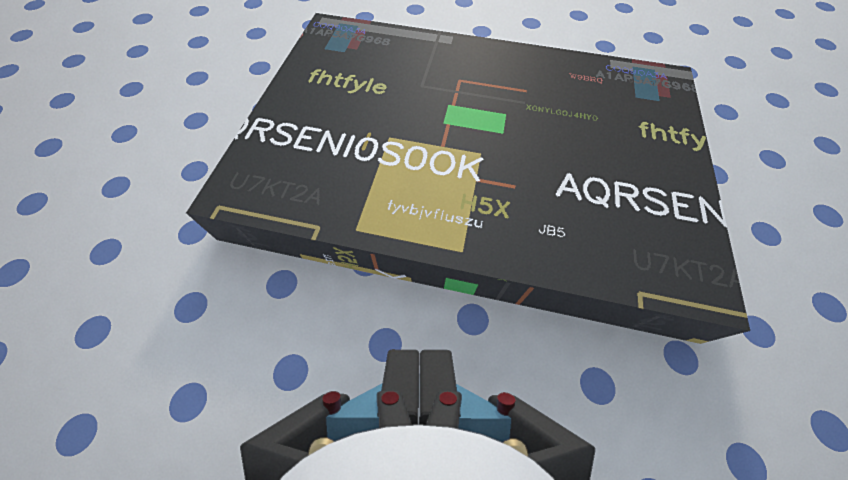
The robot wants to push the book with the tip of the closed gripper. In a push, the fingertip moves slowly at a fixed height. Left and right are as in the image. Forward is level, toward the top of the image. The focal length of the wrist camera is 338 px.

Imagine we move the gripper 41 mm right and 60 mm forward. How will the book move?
It slides, and turns counterclockwise by about 15° (seen from above).
